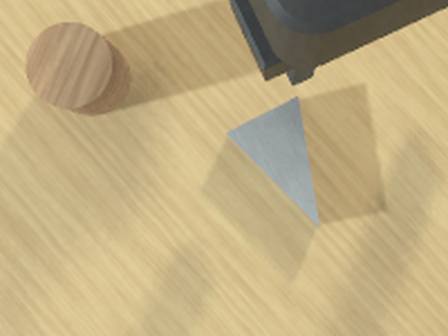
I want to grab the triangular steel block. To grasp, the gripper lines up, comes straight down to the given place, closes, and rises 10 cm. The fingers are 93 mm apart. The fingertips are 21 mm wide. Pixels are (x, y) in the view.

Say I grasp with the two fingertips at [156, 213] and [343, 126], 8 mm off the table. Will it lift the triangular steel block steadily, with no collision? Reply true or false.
true
